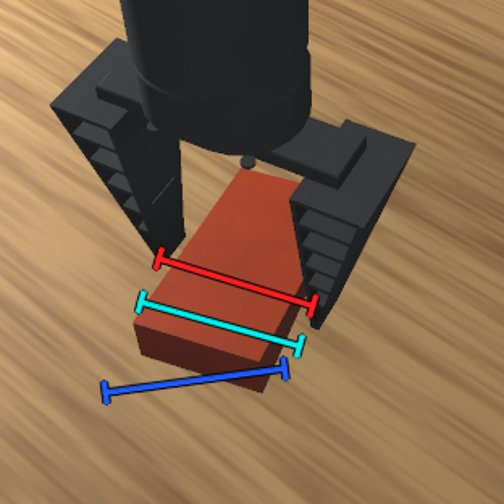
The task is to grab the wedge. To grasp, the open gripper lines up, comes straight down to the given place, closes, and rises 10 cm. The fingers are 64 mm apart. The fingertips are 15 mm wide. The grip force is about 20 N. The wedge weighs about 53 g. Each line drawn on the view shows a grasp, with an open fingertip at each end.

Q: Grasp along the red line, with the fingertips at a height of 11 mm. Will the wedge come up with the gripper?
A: Yes
